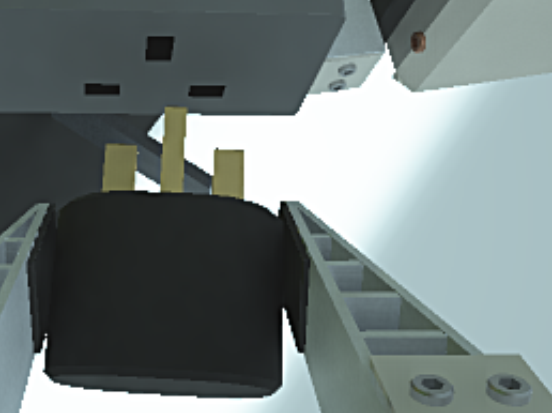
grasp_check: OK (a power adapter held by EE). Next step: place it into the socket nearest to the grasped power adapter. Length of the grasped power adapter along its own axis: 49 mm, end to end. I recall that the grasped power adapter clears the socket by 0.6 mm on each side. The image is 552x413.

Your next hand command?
Swing the power adapter's back end 4 degrees right, pivoting on its leading end. Turn it 4 degrees clockwise, as seen from its back end. Shift the power adapter 3.5 mm left. Then guide it straight in.
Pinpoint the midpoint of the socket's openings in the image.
(157, 68)
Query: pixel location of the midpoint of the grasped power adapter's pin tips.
(175, 130)
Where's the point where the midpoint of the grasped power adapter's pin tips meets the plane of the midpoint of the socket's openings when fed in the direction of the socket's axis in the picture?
(174, 68)
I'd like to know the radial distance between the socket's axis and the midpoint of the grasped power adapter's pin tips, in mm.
3.5
